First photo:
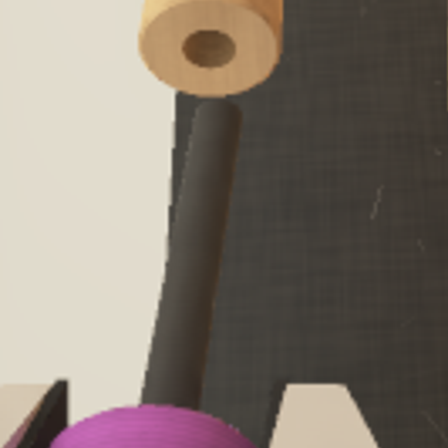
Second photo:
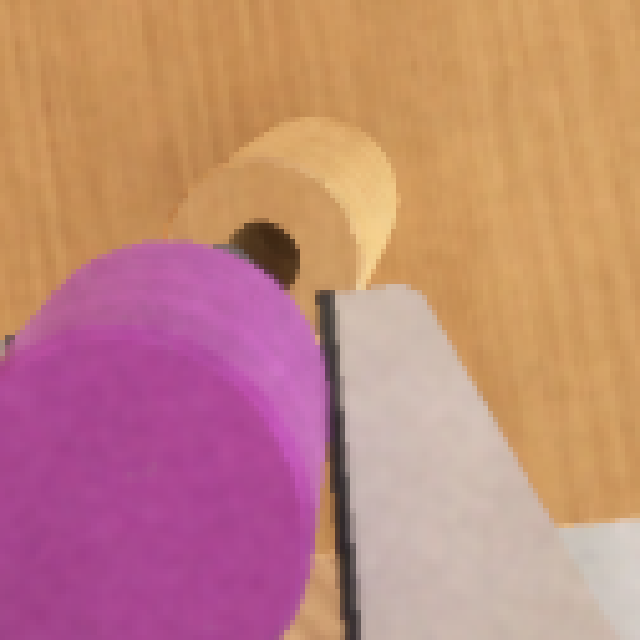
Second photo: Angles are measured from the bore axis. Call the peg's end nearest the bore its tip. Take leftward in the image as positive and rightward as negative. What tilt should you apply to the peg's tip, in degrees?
-3°

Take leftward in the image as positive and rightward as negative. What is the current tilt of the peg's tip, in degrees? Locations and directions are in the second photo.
3°

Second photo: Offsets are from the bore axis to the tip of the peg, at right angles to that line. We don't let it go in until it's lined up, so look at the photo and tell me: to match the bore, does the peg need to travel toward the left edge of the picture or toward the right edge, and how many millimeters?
Toward the right edge, 1.5 mm

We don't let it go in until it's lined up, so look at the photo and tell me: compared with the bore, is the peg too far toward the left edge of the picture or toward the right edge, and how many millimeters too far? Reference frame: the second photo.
Toward the left edge, 1.5 mm

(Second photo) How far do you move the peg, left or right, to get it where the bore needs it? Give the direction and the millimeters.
1.5 mm right

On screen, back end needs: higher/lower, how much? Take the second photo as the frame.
Higher, 2°
